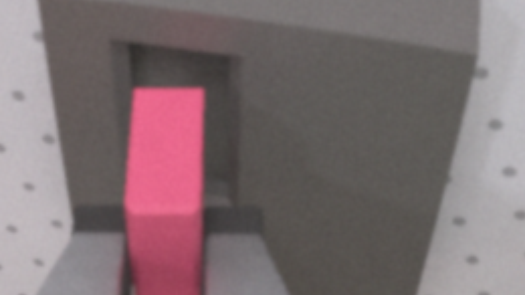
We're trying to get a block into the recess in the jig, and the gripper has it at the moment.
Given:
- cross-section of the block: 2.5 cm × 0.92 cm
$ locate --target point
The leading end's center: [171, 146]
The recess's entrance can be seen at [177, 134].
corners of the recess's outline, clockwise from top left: [124, 51], [227, 65], [225, 207], [136, 193]
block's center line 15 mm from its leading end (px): [167, 228]
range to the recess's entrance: 15.4 cm
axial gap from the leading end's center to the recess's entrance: 3 mm
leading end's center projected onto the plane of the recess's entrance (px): [177, 130]
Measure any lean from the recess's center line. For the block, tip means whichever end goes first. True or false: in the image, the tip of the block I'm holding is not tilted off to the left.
False
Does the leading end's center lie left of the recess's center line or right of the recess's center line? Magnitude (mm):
0 mm
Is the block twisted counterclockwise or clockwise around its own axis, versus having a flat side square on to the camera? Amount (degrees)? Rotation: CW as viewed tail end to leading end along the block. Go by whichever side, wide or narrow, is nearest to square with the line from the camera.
4° counterclockwise
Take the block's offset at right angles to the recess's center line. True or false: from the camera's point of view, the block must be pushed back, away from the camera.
True
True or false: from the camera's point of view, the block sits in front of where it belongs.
True
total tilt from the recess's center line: 11°
